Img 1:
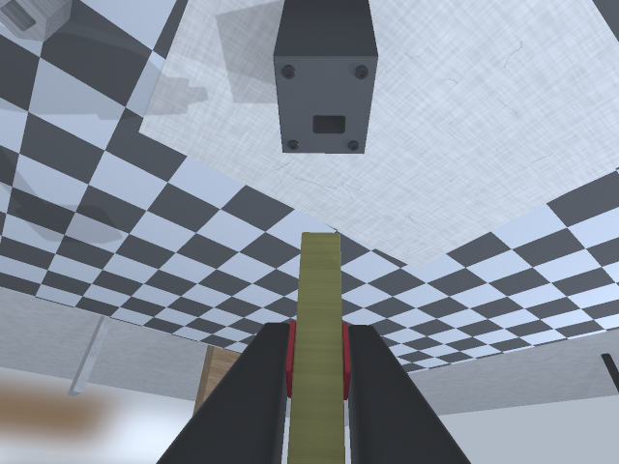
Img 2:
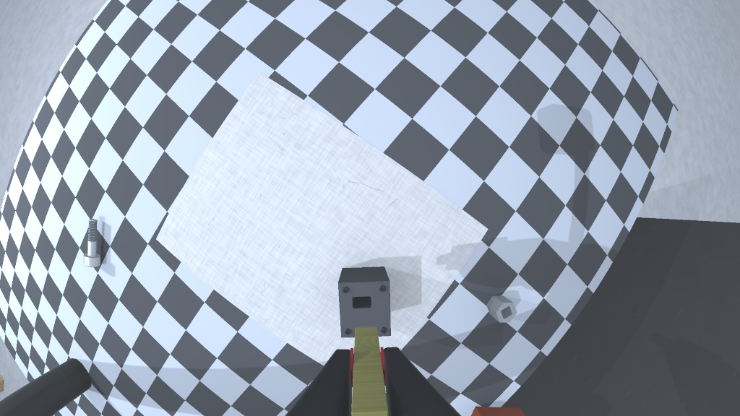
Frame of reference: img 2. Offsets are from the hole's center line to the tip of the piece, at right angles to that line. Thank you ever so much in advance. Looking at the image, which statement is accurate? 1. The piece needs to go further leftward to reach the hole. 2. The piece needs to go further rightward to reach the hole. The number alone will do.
1
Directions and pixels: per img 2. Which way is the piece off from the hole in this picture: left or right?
right
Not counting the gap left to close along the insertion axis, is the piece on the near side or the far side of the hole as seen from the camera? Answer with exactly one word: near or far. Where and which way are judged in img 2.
near
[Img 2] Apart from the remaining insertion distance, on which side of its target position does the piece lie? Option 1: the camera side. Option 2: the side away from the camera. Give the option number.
1
